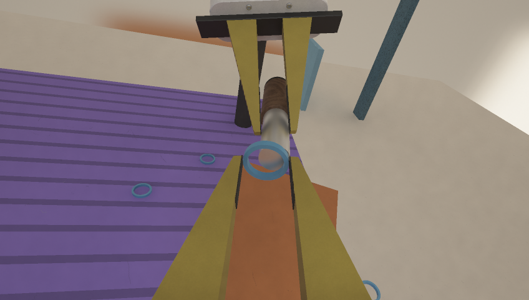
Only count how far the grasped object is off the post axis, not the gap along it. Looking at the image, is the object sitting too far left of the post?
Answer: Yes
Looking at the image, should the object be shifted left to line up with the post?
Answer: No
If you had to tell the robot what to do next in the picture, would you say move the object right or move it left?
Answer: I'd say move it right.
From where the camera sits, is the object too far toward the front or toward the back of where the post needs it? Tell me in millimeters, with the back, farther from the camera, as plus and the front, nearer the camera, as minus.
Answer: -1.7 mm
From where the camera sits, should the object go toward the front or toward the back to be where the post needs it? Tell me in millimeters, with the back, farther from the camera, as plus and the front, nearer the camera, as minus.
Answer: +1.7 mm
